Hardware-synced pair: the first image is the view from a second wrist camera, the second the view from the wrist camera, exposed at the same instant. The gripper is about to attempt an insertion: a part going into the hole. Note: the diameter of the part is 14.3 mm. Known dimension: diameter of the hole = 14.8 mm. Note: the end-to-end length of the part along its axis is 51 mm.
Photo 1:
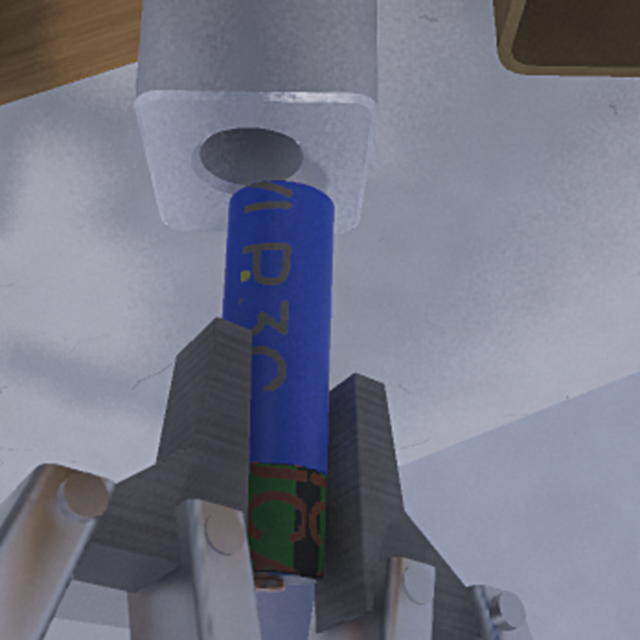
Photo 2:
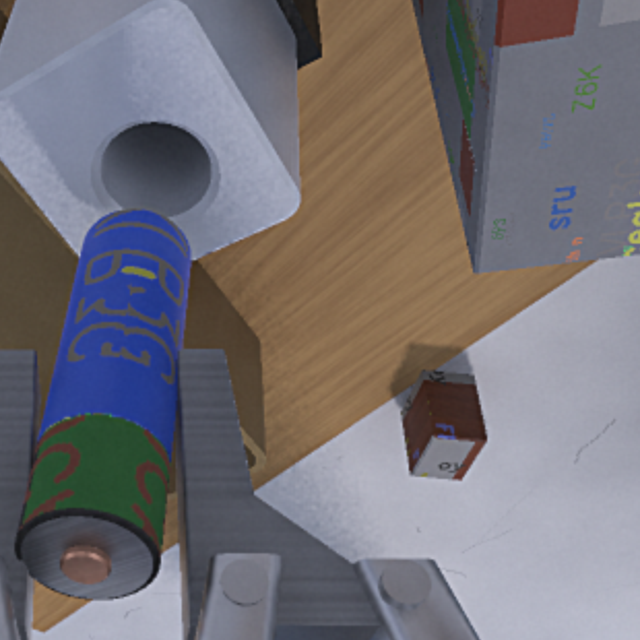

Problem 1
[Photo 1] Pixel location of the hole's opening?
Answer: (251, 164)
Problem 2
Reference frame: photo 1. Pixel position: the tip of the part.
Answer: (281, 205)
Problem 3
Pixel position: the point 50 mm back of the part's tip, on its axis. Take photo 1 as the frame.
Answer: (264, 579)
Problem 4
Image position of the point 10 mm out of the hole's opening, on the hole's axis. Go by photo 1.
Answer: (249, 227)
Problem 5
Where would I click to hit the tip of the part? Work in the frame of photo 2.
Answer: (136, 254)
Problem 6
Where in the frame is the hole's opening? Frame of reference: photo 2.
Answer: (155, 177)
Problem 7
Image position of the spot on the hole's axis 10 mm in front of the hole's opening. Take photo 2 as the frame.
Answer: (148, 223)
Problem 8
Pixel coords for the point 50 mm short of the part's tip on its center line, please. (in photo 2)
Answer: (86, 559)
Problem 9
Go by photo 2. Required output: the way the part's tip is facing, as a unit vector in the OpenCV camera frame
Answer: [0.13, -0.72, 0.68]
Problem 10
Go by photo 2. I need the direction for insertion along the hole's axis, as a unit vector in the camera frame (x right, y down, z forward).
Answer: [0.12, -0.75, 0.65]
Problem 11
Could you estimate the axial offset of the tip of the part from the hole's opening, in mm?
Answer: 8.9 mm
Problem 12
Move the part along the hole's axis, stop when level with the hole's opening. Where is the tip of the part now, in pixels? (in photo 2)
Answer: (142, 213)
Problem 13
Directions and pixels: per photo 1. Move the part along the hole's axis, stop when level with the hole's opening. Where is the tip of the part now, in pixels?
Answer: (283, 148)
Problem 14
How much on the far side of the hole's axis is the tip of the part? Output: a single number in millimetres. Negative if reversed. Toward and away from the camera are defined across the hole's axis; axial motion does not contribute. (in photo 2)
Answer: +5.9
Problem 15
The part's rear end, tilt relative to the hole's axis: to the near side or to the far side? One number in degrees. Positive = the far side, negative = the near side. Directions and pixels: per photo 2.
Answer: -2.6
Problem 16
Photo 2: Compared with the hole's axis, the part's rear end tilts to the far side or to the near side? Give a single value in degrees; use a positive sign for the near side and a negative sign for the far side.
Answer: +2.6
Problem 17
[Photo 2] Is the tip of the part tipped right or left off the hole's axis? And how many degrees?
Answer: Right, 0.7 degrees
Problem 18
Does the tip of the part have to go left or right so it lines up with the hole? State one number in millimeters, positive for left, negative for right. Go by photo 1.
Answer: +4.4
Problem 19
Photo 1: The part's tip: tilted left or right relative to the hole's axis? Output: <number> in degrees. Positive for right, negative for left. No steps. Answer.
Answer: +1.0
